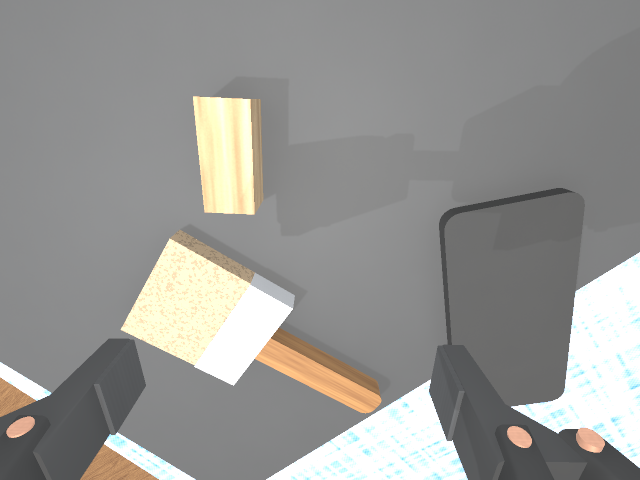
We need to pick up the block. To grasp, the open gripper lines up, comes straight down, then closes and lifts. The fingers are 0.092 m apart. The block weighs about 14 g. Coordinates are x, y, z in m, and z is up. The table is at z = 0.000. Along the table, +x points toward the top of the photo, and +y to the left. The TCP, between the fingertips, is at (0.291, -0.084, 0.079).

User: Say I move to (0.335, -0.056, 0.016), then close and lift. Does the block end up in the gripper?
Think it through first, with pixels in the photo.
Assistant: Open fingertips: (129, 179) and (338, 182)
Their height above the table: 0.016 m
Way in: clear.
The fingers overlap it by 0.007 m from their tips.
Width at the pads: 0.021 m
Once gripped, the pads press on it head-on.
Weight: about 14 g
Center of mass: (232, 155), 0.011 m horizontally from the middle of where it's gripped
The pads can hold that.
Answer: Yes.

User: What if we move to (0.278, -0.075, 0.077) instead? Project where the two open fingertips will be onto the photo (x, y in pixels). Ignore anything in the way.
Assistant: (123, 387) and (399, 393)

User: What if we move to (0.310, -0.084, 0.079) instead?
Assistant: (126, 311) and (441, 317)
